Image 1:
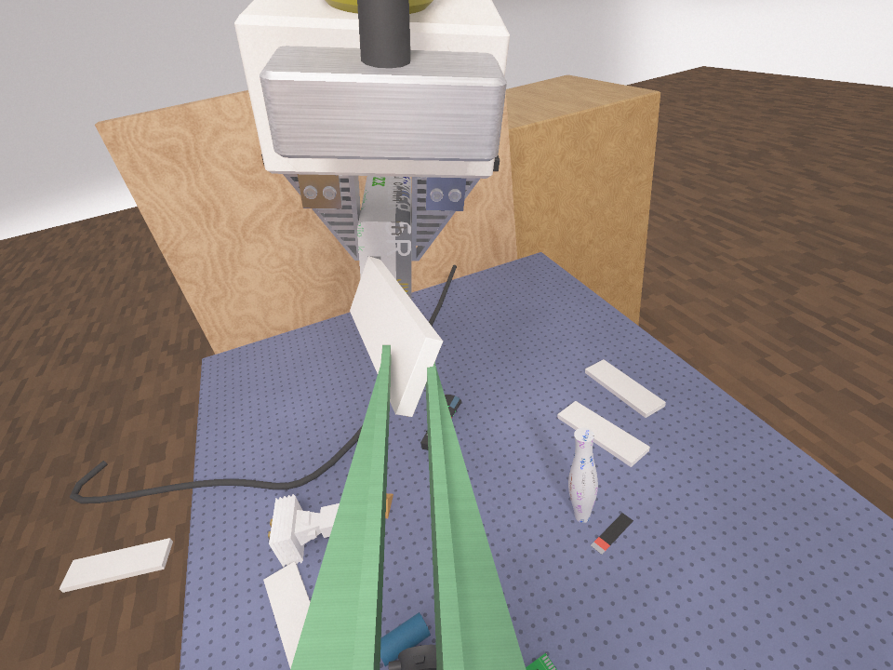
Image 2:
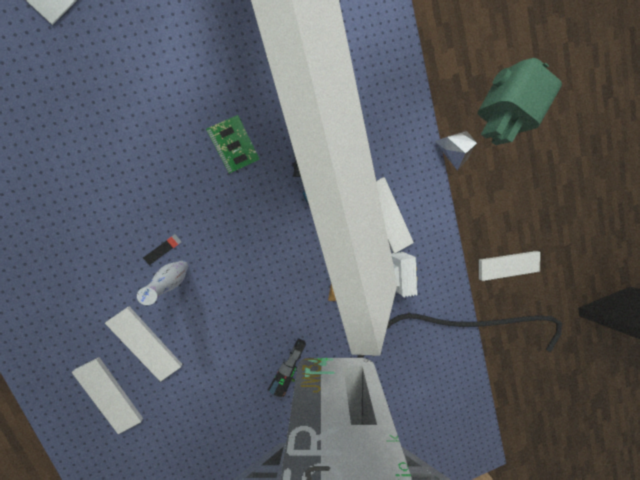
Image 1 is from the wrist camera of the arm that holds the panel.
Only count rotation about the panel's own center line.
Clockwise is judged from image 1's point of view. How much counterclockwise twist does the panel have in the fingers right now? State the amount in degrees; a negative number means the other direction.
-21
